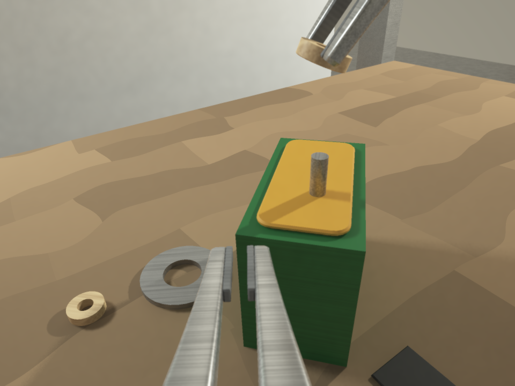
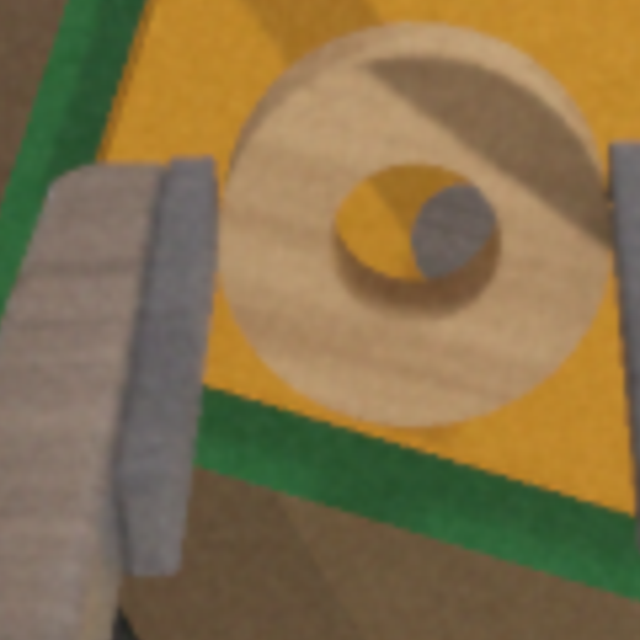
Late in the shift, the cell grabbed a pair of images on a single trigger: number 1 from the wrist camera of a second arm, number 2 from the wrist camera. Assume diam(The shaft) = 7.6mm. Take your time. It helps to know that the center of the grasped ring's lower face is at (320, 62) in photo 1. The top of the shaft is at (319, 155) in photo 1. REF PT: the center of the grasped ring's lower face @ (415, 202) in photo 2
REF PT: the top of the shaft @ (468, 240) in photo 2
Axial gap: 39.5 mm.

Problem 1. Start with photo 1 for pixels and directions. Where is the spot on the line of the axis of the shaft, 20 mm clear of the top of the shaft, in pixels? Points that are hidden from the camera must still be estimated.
(323, 111)

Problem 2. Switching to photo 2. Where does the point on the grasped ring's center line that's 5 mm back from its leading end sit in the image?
(415, 239)

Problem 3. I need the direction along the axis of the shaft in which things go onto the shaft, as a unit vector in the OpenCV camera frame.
[-0.02, 0.15, 0.99]

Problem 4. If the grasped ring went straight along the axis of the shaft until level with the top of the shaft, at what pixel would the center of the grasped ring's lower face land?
(430, 198)

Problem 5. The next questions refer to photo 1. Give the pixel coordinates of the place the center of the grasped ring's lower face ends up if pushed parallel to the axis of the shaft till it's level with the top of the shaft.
(314, 158)

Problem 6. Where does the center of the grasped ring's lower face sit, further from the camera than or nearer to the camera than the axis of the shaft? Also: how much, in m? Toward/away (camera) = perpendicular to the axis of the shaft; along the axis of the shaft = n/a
nearer, 0.0031 m

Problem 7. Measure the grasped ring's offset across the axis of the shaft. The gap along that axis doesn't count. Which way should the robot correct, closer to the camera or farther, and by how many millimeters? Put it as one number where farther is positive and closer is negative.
+3.1 mm

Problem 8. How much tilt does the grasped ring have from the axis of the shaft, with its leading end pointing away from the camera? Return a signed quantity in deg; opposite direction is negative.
-6

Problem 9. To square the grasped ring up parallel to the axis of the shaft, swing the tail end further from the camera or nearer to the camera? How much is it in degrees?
nearer, 6°

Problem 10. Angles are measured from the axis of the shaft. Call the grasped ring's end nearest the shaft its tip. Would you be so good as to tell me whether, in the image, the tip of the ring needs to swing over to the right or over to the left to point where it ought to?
It needs to swing 21° over to the right.
